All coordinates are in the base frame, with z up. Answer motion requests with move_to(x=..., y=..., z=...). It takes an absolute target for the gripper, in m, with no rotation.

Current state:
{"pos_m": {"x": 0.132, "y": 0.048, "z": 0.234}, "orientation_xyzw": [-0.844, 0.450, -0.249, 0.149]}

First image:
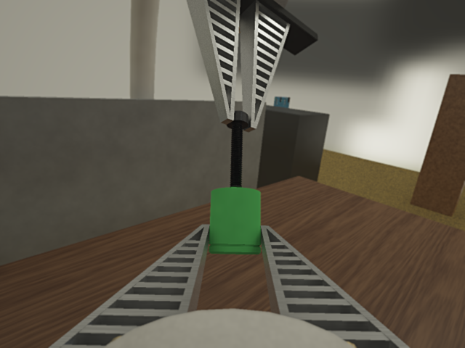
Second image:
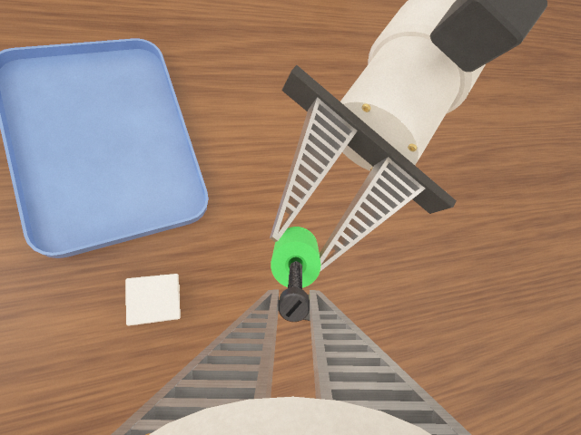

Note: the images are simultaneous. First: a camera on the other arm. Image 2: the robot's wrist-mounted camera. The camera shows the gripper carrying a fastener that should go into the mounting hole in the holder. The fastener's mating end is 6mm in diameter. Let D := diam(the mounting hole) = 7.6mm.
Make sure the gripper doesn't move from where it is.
move_to(x=0.132, y=0.048, z=0.234)
